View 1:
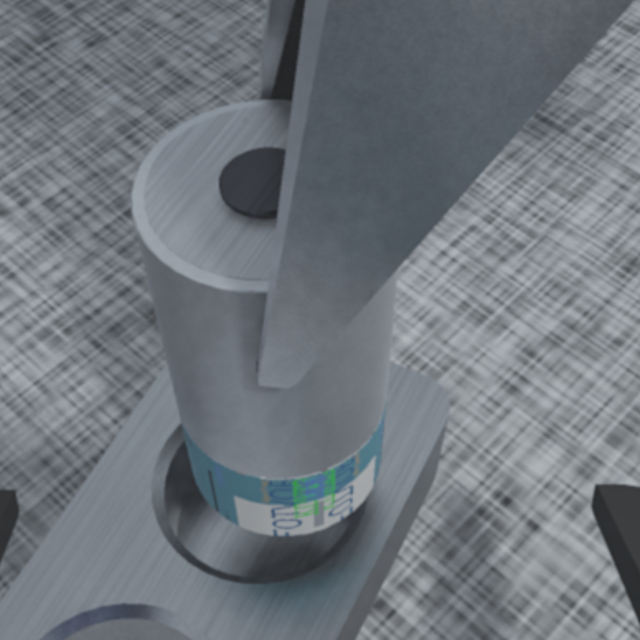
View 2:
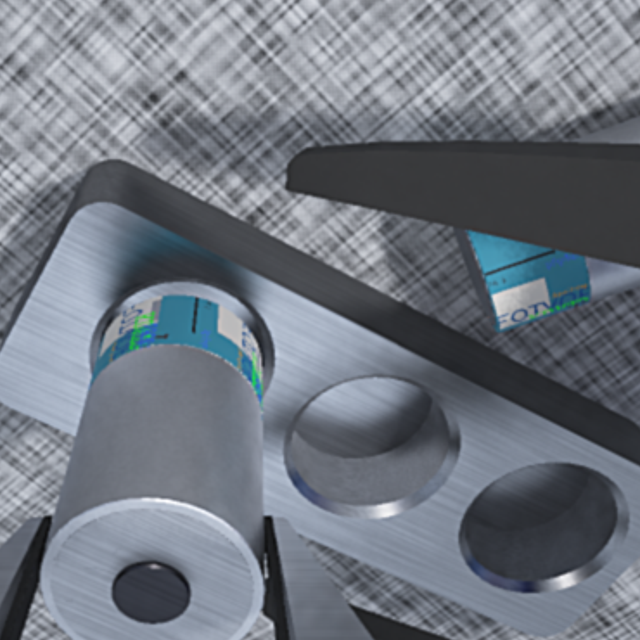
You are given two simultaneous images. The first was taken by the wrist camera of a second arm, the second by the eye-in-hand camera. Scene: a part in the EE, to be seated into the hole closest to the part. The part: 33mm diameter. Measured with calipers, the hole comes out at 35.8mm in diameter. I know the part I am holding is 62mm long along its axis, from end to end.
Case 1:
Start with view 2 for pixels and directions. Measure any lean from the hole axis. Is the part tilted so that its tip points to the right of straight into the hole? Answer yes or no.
yes

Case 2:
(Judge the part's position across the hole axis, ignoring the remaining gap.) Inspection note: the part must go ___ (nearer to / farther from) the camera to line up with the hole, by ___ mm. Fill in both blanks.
Farther from, 5 mm

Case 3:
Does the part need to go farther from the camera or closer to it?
Farther from the camera, by 5 mm.

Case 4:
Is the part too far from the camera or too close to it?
Too close to the camera, by 5 mm.
